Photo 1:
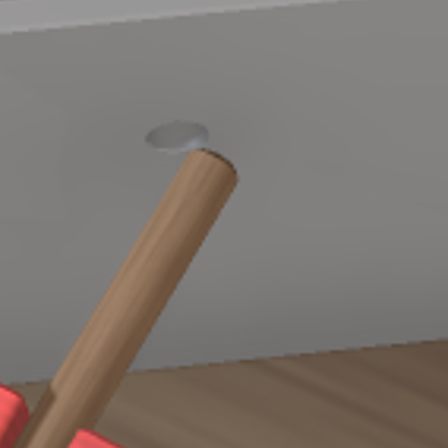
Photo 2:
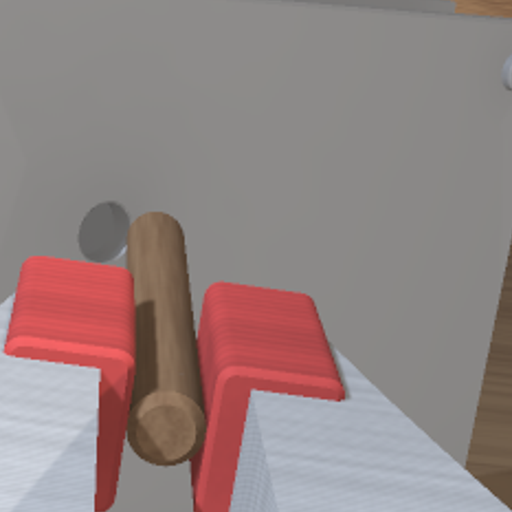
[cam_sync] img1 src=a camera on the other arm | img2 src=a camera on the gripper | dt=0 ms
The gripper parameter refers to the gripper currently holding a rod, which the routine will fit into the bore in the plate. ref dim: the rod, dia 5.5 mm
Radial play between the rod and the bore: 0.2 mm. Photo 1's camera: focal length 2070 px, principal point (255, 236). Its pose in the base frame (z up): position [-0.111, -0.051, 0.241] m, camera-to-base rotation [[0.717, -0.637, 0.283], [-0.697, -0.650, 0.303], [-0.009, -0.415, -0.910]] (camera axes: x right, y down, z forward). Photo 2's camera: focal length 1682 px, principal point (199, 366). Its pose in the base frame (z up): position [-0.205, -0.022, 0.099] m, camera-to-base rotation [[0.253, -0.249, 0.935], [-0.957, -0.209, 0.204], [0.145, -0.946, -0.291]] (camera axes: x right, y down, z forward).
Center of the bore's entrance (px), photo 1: (178, 137)
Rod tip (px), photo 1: (217, 161)
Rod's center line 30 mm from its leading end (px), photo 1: (59, 426)
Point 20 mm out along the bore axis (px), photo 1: (197, 327)
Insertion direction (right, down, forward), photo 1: [-0.11, -0.90, 0.41]
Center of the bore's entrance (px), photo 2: (106, 233)
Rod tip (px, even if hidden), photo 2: (155, 237)
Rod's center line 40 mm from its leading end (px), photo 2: (163, 383)
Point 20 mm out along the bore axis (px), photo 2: (233, 293)
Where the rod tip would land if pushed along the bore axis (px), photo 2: (136, 228)
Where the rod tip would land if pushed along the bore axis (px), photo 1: (214, 131)
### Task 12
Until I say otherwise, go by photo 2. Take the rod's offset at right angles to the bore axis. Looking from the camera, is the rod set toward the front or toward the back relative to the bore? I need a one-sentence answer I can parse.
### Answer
It is set toward the back.
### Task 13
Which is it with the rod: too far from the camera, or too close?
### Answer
Too far from the camera, 3.2 mm.
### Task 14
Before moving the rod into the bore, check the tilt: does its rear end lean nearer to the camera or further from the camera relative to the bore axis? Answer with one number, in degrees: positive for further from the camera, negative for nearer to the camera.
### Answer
-32
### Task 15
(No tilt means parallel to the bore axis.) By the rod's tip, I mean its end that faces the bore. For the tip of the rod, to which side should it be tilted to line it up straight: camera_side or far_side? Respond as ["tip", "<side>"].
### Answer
["tip", "camera_side"]
